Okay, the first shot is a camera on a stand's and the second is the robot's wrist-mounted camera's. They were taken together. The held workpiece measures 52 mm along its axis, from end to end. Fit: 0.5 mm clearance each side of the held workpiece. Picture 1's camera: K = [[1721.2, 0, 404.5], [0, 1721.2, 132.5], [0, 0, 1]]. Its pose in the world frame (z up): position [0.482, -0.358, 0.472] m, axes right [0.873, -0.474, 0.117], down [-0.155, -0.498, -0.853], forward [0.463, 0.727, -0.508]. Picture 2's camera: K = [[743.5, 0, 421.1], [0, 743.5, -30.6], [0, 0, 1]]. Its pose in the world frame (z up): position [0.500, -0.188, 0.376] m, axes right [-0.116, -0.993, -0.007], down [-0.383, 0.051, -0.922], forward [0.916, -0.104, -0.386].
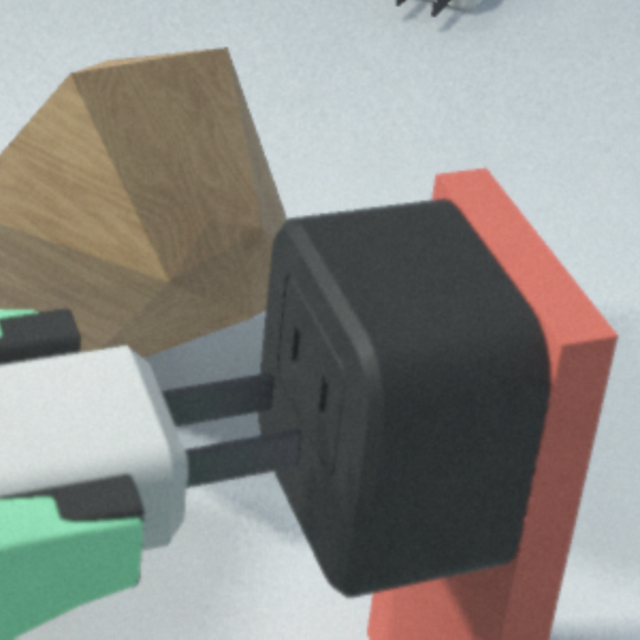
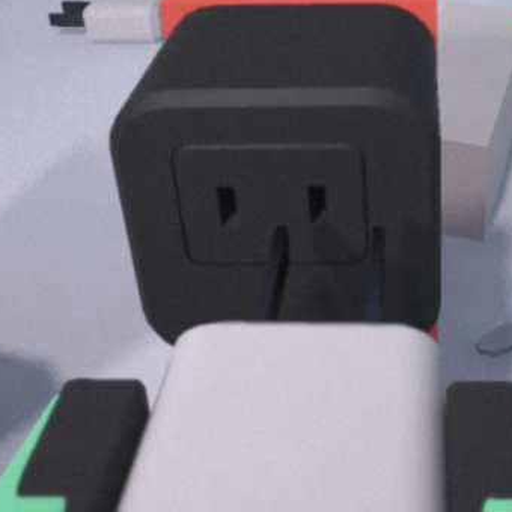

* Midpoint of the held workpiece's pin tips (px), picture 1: (285, 418)
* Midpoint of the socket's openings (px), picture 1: (309, 373)
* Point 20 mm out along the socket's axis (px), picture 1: (183, 393)
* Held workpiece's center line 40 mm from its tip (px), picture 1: (15, 467)
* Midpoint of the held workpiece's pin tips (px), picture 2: (331, 242)
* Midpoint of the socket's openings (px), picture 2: (272, 207)
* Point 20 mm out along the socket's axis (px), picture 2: (242, 323)
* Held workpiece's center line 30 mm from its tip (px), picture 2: (298, 471)
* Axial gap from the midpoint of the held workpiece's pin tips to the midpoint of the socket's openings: 6.9 mm
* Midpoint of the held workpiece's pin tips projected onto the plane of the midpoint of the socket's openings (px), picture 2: (336, 207)
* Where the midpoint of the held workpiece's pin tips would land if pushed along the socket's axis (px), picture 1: (329, 411)
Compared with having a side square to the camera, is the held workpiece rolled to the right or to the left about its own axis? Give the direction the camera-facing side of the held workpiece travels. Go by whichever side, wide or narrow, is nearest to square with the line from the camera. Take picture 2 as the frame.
Left
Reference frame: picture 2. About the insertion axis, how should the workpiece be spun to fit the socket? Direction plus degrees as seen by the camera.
CCW 2°
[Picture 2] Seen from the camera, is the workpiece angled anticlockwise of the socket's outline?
No
